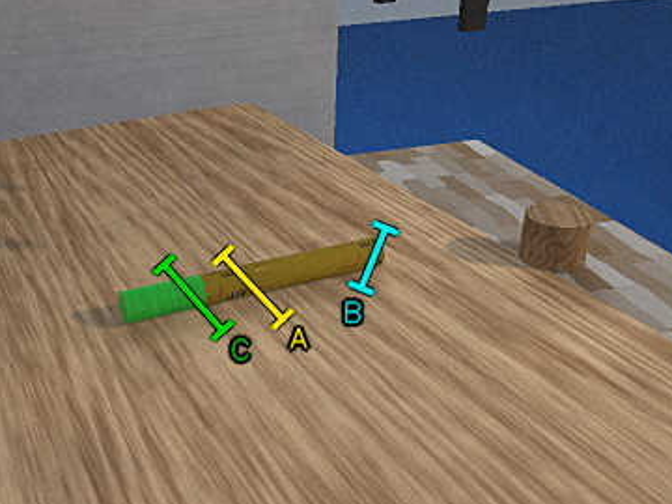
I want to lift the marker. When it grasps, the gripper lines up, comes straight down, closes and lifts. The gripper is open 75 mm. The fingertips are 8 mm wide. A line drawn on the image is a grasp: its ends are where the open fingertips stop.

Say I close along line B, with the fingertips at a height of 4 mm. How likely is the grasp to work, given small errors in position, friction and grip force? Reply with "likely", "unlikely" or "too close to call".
unlikely
